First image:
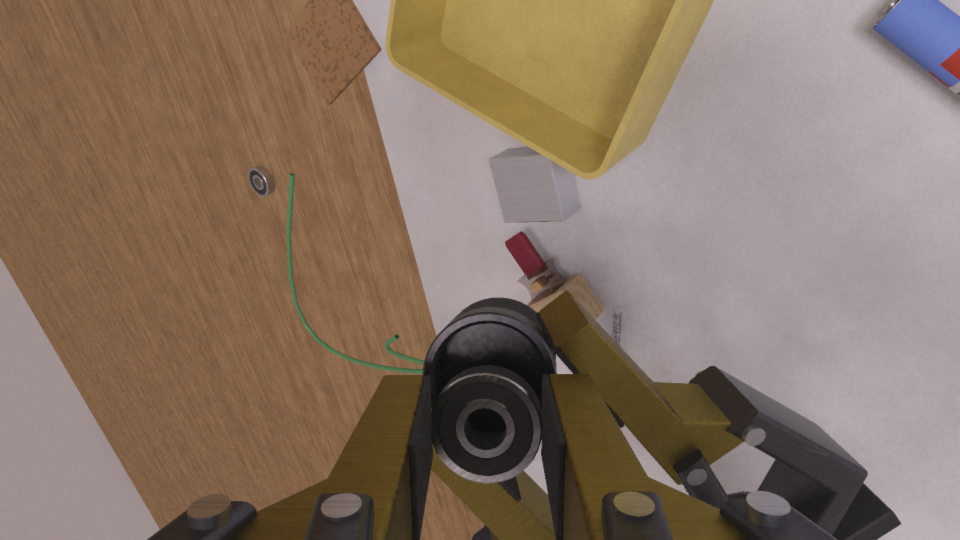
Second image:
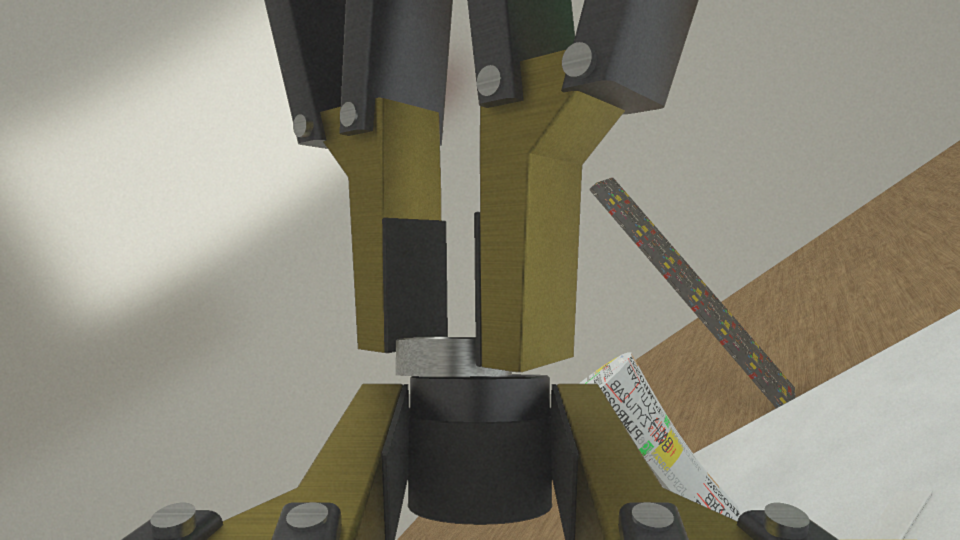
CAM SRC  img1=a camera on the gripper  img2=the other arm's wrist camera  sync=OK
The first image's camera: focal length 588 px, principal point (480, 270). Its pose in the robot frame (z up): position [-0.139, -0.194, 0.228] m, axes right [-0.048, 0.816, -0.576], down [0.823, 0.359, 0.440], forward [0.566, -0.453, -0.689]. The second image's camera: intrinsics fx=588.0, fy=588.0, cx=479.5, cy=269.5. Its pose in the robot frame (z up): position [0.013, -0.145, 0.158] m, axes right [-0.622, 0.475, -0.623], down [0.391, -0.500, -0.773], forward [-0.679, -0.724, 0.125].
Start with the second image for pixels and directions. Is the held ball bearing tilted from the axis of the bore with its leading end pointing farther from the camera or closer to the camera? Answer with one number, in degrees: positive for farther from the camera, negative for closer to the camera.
0
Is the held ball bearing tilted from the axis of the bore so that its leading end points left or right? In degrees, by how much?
0°
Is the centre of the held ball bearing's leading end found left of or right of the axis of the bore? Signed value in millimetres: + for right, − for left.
-5
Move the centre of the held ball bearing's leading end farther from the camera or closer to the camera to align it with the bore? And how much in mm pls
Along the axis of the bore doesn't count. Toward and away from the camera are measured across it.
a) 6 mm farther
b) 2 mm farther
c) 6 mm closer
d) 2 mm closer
a
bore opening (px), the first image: (488, 379)
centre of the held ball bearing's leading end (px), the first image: (488, 417)
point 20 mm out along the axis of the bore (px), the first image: (476, 411)
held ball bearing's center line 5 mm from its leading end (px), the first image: (486, 426)
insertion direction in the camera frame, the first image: [0.12, -0.08, 0.99]
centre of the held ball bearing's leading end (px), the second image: (453, 374)
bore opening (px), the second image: (480, 375)
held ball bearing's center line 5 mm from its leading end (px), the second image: (454, 347)
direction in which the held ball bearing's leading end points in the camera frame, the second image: [0.00, 0.99, -0.15]
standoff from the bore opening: 0 mm
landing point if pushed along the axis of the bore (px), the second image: (453, 375)
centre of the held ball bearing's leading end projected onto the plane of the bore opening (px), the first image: (488, 417)
